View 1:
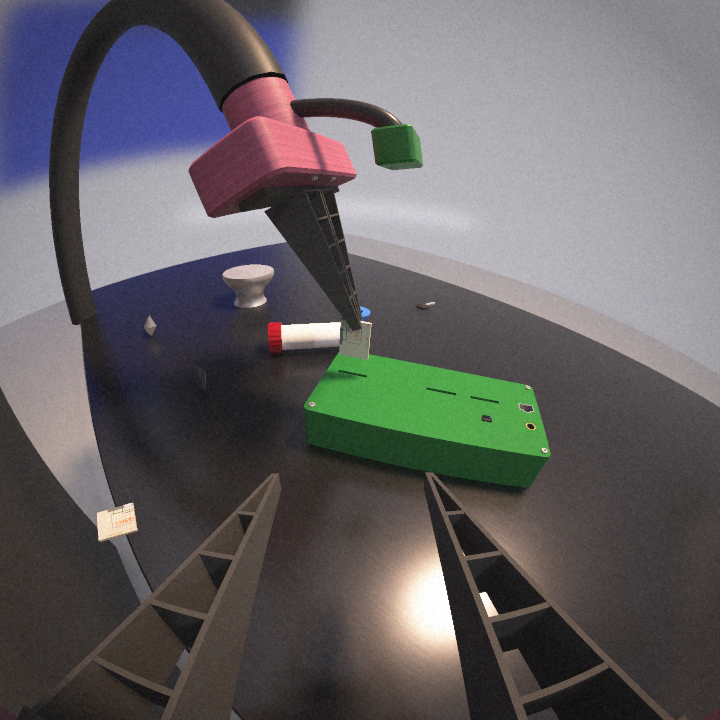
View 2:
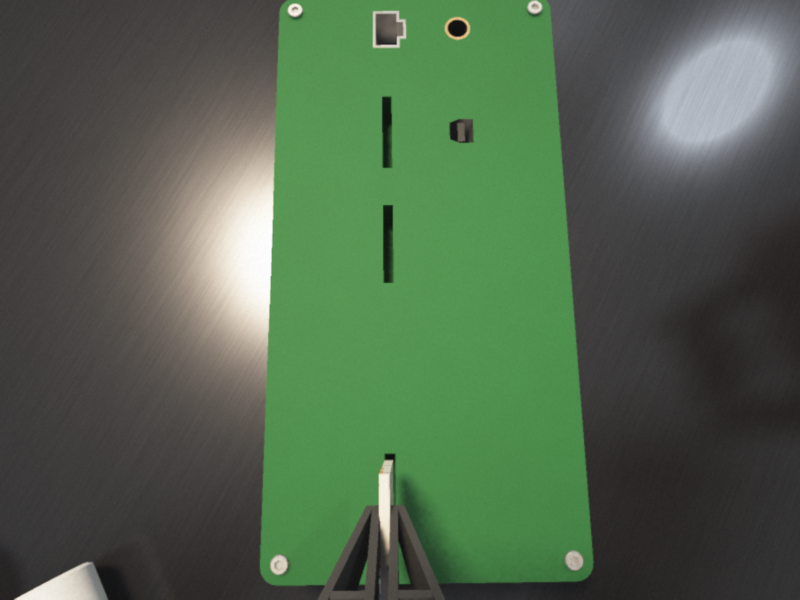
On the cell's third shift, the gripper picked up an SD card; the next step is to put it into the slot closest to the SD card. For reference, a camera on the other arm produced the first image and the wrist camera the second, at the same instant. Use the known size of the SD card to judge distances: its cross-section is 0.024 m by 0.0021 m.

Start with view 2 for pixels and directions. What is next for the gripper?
It's lined up and straight, so push it straight in.
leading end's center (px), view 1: (353, 356)
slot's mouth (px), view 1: (352, 373)
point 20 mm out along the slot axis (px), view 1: (353, 353)
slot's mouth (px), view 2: (390, 499)
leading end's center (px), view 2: (389, 509)
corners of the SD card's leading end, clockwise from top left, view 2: (384, 460), (392, 460), (393, 561), (385, 561)
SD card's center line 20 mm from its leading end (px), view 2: (386, 526)
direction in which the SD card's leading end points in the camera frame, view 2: [0.01, 0.20, 0.98]
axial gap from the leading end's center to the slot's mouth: 16 mm
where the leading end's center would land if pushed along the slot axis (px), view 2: (390, 499)
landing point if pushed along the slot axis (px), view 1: (352, 373)
